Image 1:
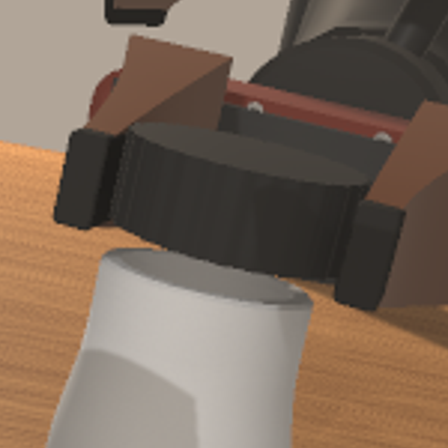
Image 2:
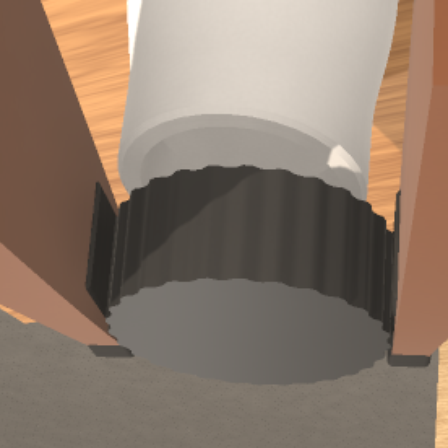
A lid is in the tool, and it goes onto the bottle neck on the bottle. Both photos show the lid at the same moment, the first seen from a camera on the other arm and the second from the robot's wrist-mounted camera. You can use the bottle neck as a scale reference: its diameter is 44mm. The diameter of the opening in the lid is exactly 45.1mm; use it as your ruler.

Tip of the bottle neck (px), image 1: [206, 274]
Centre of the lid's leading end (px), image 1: [227, 240]
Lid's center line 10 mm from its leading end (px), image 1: [238, 192]
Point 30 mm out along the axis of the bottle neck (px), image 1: [238, 131]
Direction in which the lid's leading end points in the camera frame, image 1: [-0.19, 0.96, 0.21]
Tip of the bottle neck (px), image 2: [243, 192]
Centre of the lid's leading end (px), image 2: [256, 241]
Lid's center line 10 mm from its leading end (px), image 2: [253, 294]
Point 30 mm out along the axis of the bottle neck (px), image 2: [226, 348]
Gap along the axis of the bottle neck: 8.3 mm
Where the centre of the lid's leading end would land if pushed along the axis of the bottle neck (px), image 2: [260, 199]
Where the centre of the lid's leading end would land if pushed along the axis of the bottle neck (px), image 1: [218, 279]
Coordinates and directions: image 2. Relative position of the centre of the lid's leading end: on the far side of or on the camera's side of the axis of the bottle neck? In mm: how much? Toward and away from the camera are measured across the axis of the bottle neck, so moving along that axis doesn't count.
1.7 mm to the far side
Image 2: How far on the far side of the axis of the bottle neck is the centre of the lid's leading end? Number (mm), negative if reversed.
1.7
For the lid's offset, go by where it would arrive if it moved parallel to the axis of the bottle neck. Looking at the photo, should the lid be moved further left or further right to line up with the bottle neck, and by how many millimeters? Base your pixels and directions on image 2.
Further left, 3.2 mm
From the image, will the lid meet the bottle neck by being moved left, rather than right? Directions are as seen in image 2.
Yes
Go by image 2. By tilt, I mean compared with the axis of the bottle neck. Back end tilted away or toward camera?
away
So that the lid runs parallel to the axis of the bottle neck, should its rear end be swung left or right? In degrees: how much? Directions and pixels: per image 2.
2° left
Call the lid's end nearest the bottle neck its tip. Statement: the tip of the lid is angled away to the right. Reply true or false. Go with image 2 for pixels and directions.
false
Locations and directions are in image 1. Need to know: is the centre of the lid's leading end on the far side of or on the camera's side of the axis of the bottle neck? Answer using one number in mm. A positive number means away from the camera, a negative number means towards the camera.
-2.7
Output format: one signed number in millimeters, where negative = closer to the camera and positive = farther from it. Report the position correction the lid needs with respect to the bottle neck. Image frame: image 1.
2.7
